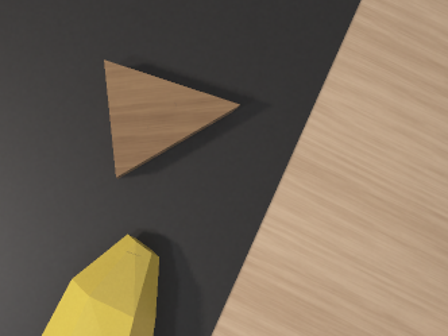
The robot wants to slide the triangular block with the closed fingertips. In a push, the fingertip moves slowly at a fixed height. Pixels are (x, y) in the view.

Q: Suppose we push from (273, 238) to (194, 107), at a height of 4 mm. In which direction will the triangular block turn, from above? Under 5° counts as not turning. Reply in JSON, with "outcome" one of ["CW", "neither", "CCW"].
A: {"outcome": "CCW"}
